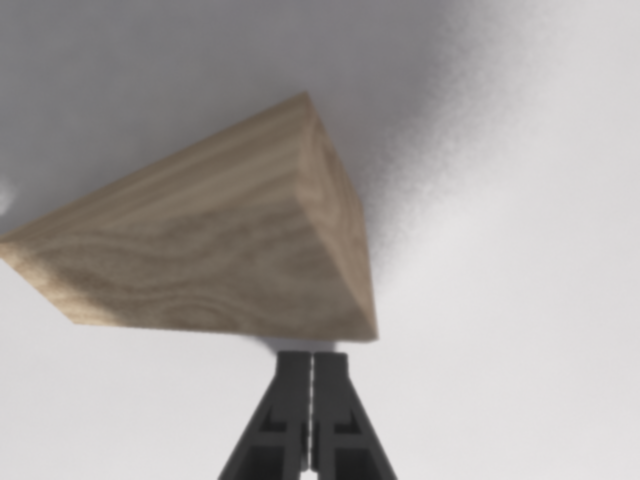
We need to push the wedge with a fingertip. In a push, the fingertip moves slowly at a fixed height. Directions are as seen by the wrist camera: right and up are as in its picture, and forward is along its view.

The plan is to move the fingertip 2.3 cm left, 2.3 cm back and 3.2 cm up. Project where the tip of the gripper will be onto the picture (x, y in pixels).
(198, 255)

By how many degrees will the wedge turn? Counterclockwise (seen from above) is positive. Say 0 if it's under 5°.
-26
